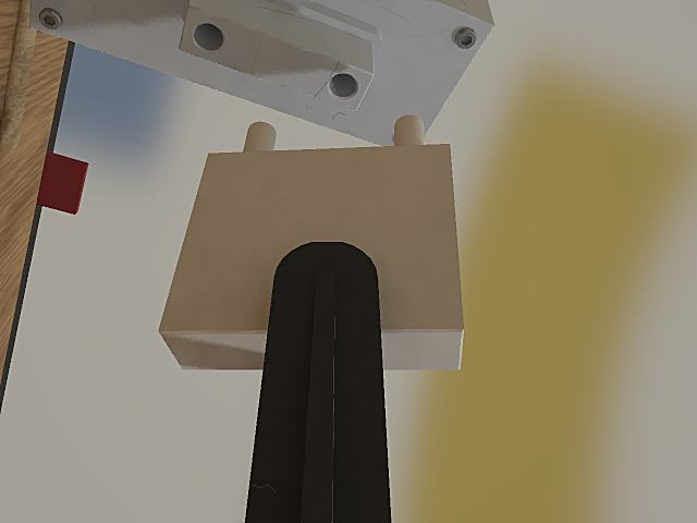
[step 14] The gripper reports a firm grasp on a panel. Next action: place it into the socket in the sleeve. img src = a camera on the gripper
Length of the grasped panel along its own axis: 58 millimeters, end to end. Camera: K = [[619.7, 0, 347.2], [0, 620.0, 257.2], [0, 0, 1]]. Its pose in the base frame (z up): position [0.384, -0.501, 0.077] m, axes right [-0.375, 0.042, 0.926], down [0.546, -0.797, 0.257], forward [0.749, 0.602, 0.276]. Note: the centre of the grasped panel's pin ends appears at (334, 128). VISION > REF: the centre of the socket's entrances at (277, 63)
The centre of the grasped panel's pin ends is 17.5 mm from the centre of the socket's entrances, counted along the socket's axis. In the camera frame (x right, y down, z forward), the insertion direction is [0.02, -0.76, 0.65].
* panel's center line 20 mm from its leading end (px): (328, 191)
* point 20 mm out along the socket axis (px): (269, 114)
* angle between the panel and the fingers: 5 degrees
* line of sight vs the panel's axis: 40 degrees
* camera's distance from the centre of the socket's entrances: 15.5 cm
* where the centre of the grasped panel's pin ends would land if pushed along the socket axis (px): (336, 83)
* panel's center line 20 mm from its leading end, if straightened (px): (332, 188)
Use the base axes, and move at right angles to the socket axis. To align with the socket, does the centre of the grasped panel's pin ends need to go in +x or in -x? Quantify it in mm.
0.2 mm +x
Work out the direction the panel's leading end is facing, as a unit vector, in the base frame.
[0.02, 1.00, 0.02]
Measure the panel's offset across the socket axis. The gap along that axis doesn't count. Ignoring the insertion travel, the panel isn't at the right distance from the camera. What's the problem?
It's too far from the camera.
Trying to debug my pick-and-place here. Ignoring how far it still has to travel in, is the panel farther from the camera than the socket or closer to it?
Farther
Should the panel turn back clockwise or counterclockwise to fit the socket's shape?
clockwise
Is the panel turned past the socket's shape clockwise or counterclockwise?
counterclockwise
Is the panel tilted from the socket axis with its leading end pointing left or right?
right
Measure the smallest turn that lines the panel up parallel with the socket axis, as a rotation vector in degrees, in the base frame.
[-1, 0, -3]
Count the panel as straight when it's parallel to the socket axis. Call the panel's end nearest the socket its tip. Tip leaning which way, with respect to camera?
Toward the camera.
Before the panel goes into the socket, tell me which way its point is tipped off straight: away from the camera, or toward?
Toward
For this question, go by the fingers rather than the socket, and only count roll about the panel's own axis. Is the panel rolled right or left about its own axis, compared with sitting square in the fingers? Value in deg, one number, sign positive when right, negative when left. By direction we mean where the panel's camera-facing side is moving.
-5
